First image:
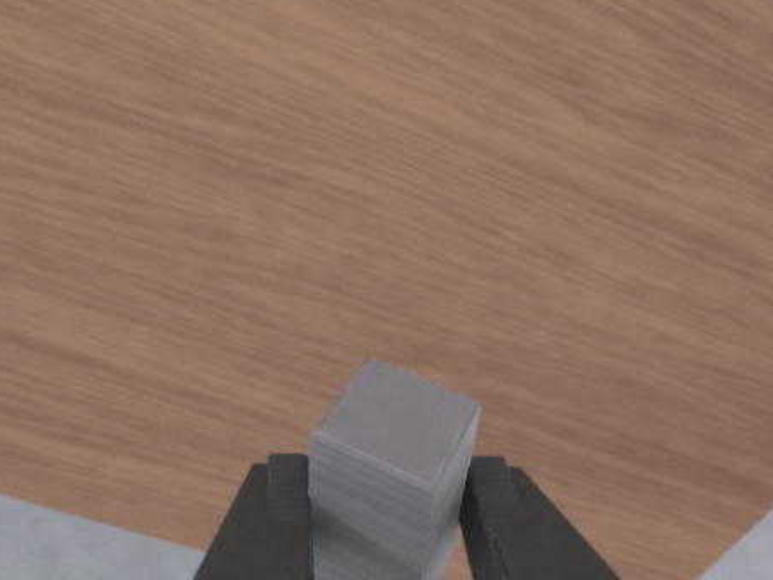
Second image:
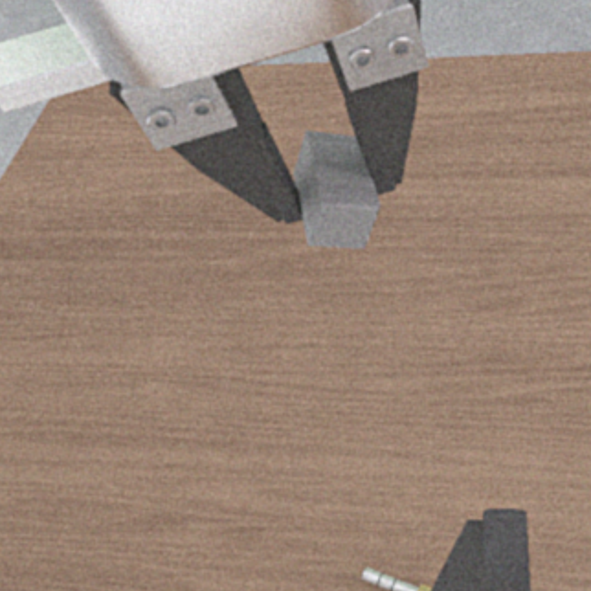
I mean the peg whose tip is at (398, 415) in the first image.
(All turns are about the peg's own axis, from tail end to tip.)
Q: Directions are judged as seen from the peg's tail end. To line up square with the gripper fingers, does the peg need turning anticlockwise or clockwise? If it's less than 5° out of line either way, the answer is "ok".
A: clockwise

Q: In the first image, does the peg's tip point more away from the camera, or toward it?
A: toward

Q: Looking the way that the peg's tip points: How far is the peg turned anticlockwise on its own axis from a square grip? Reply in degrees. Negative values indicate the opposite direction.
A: 31

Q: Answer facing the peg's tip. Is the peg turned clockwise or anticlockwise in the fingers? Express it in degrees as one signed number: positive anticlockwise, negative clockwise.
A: -31

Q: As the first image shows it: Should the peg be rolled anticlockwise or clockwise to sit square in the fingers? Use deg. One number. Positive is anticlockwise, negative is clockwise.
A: 31
